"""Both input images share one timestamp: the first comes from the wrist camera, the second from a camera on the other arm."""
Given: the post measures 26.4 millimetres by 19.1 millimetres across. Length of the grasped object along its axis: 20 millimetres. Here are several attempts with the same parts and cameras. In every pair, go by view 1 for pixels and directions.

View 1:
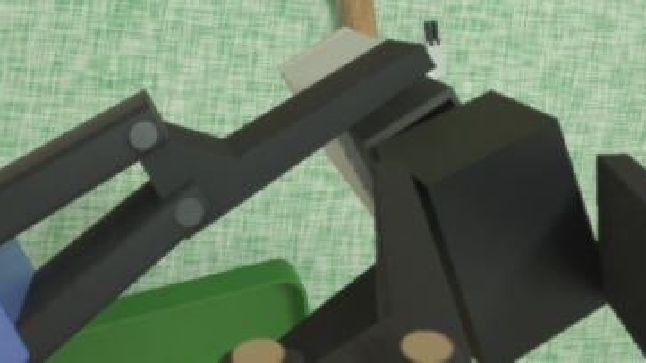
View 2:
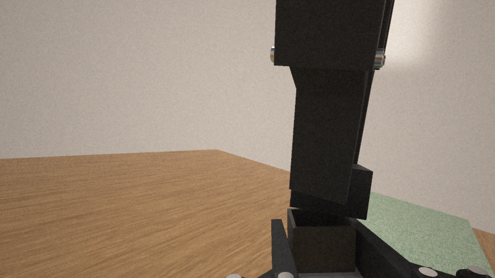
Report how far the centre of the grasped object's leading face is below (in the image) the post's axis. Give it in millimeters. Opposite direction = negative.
1.9

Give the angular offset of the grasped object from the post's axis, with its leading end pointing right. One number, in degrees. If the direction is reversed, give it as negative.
-9

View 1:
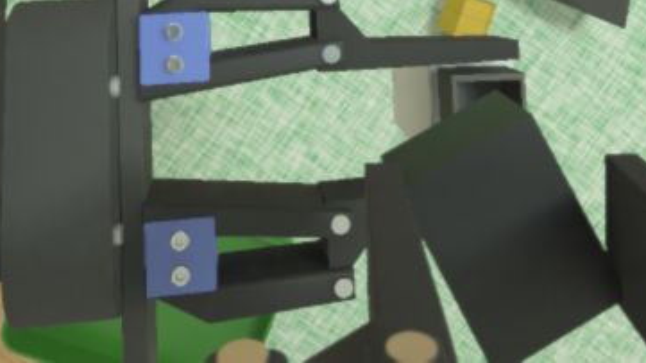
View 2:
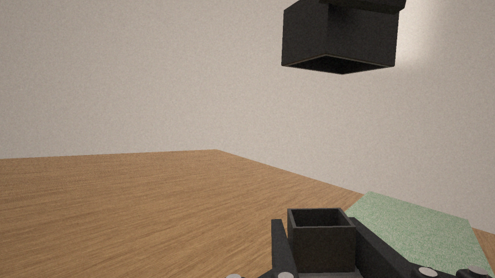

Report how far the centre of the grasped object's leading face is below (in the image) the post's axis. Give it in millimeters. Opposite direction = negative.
1.0

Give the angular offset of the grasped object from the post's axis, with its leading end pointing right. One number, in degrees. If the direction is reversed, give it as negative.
-1

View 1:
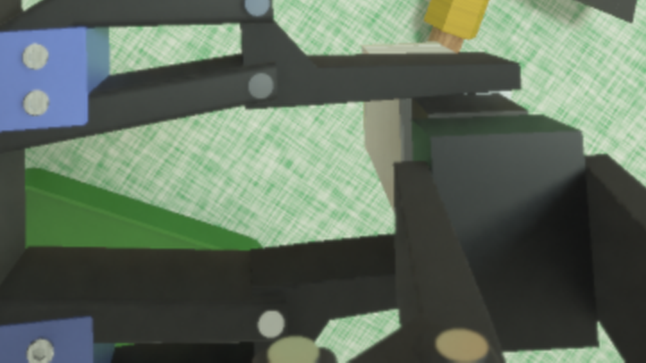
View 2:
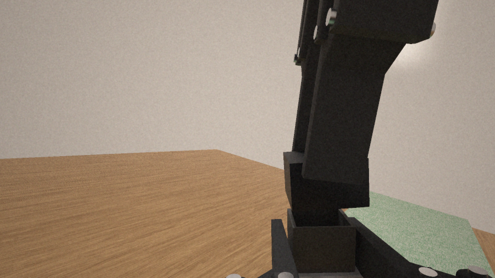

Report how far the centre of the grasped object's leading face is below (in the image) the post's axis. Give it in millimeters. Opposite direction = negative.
1.1

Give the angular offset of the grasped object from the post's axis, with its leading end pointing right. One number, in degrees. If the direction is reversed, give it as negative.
0

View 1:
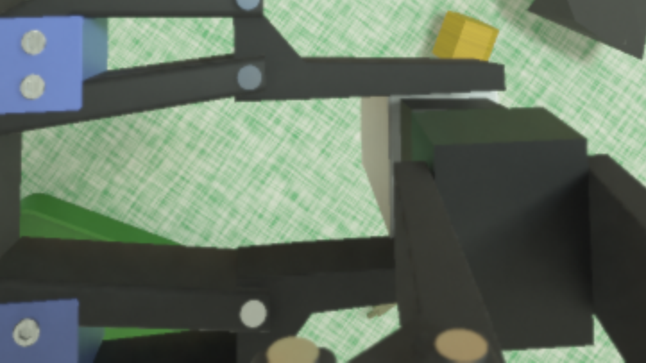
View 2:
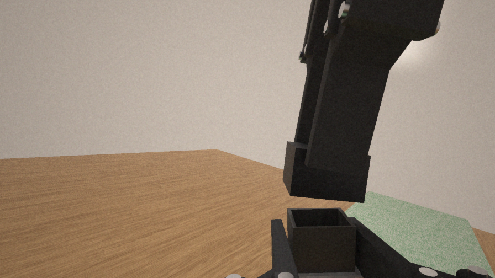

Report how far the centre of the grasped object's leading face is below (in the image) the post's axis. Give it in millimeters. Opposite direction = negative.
0.0

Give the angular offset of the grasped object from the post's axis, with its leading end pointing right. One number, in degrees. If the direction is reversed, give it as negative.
-2

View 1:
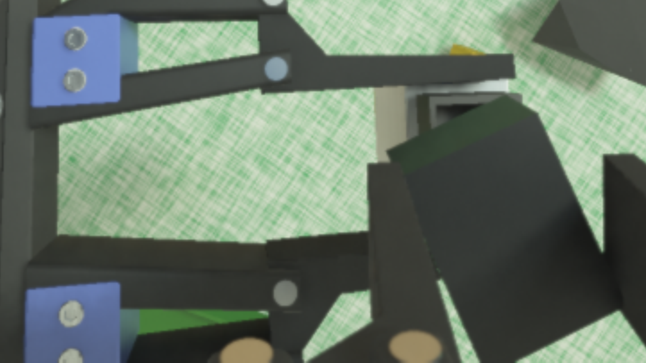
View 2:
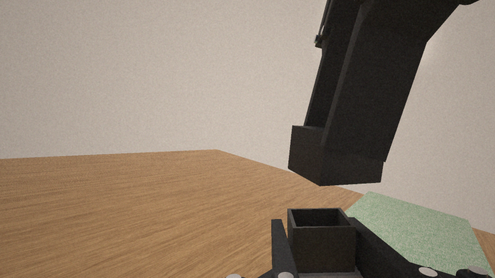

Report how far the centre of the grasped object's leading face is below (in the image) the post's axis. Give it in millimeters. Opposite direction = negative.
4.4

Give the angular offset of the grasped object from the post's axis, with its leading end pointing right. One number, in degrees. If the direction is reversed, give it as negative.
0

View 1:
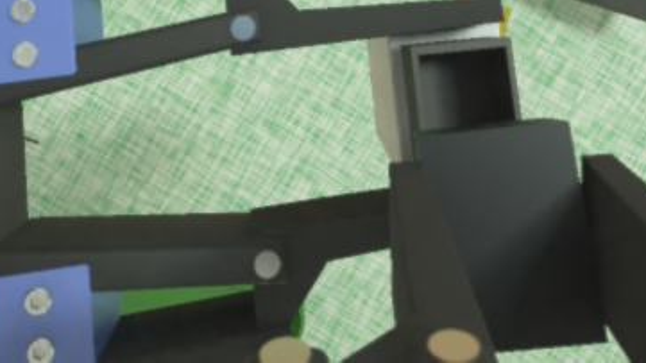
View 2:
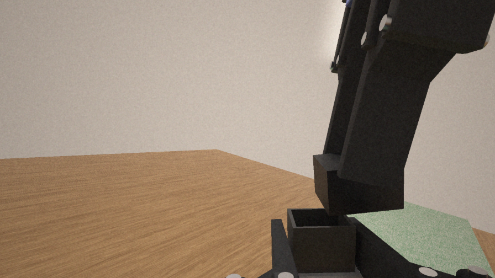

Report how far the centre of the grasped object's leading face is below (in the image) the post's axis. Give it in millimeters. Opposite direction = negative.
16.3

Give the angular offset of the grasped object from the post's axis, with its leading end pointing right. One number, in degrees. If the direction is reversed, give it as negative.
4
